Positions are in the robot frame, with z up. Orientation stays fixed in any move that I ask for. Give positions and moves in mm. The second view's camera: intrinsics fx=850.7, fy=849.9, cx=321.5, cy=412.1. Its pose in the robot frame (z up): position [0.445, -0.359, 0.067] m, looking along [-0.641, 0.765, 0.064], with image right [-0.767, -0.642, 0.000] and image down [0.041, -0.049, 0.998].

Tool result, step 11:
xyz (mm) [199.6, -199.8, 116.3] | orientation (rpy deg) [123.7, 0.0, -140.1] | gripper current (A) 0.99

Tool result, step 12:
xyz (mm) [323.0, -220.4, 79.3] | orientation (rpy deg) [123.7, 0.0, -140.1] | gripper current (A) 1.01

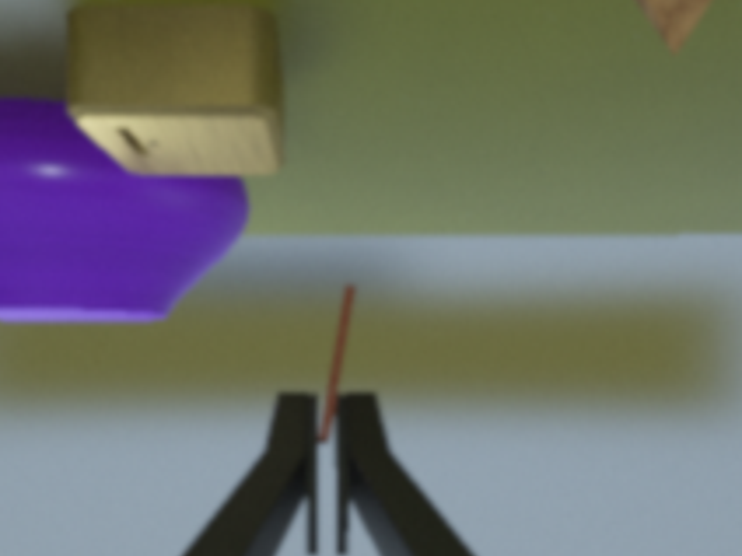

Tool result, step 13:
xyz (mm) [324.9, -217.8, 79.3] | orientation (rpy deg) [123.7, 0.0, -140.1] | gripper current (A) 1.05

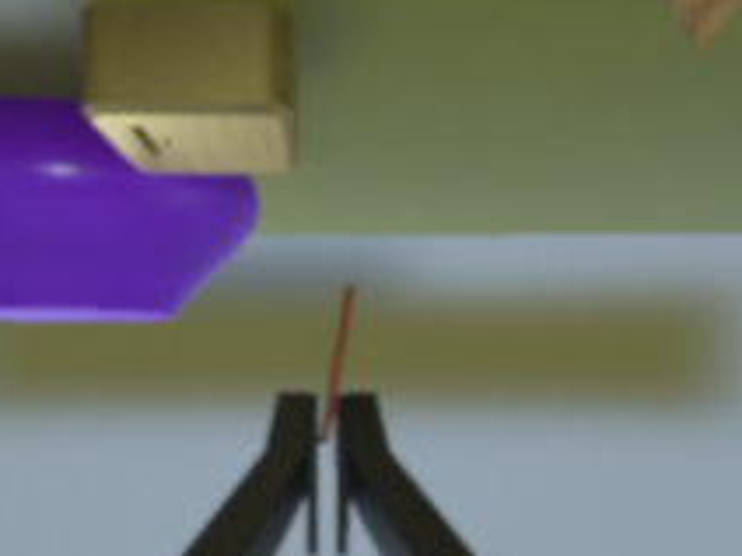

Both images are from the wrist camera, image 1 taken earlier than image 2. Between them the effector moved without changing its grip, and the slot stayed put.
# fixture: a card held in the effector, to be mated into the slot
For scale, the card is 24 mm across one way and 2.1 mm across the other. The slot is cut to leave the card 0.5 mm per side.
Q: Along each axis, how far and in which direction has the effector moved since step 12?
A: [1.9, 2.6, 0.0]

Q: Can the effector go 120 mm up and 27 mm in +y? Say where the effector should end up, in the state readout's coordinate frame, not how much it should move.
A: [324.9, -190.8, 199.3]
